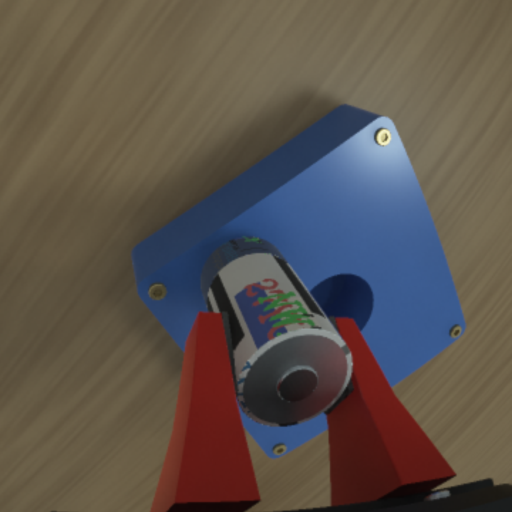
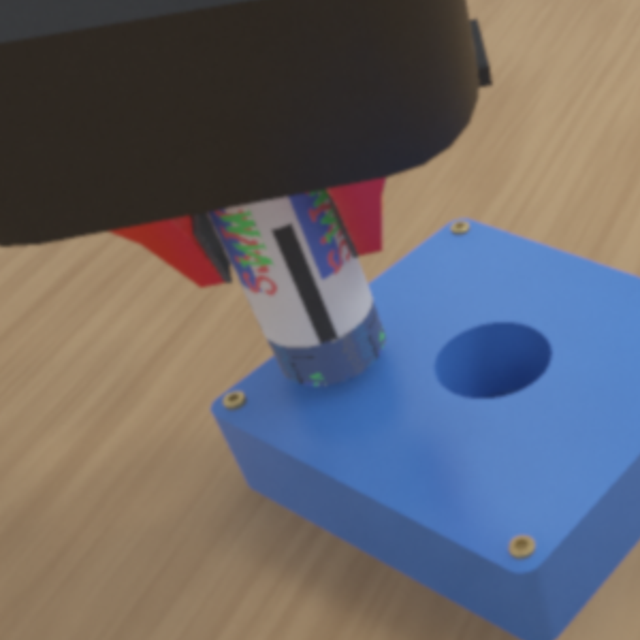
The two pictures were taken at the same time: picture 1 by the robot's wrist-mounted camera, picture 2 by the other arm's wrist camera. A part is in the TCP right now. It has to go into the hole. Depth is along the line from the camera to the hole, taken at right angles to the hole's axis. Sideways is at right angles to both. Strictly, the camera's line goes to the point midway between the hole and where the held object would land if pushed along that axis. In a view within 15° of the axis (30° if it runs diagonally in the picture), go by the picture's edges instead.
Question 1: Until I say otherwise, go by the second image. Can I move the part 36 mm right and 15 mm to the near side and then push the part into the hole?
No. Tilt the part's back end 2 deg right, pivoting on its leading end. Then make that move, and guide it straight in.
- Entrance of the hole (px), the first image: [336, 312]
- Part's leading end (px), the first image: [243, 277]
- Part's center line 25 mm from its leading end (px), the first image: [266, 321]
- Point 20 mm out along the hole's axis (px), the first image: [362, 346]
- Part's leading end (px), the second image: [333, 350]
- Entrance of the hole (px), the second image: [493, 359]
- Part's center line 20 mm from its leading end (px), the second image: [305, 283]
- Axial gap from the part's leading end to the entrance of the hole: 3 mm
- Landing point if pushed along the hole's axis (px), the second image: [337, 361]
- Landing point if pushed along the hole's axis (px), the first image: [240, 272]
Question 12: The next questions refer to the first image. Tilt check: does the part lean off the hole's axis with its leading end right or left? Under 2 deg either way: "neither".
neither
